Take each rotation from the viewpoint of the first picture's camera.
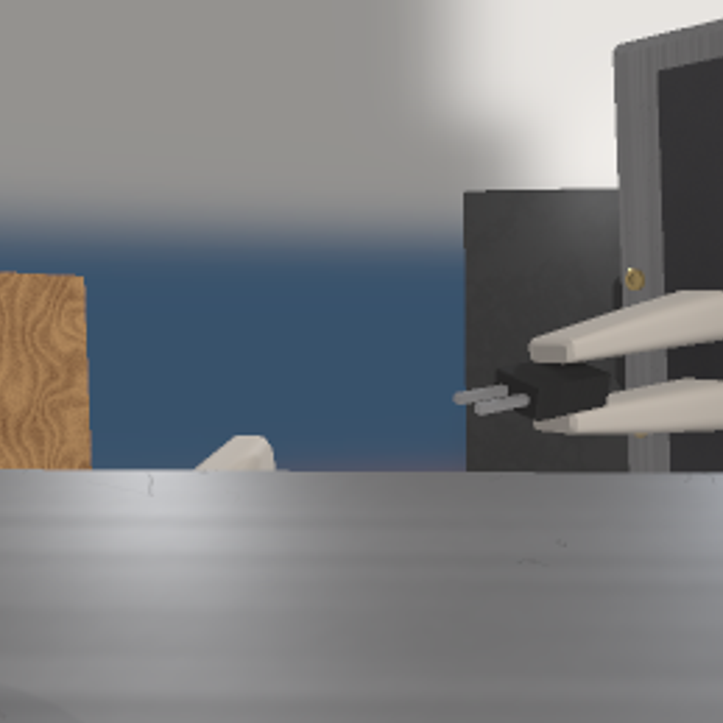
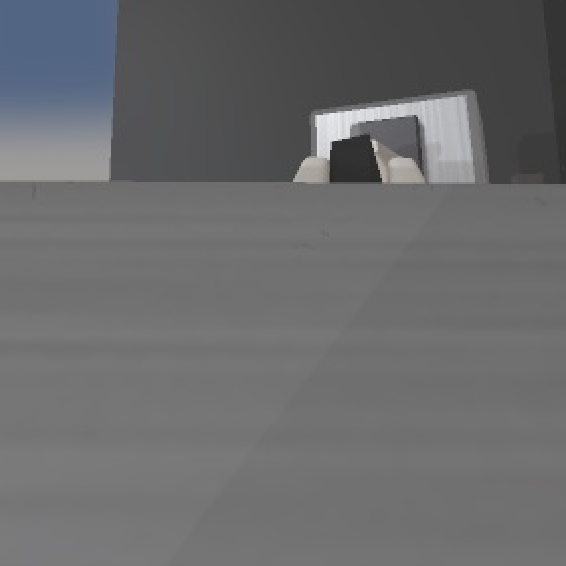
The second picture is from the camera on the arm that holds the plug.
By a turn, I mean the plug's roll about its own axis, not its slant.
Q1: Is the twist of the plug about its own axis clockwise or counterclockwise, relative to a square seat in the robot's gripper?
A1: Clockwise

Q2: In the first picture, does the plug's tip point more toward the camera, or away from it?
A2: Toward

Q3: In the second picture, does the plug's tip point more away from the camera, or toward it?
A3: Away
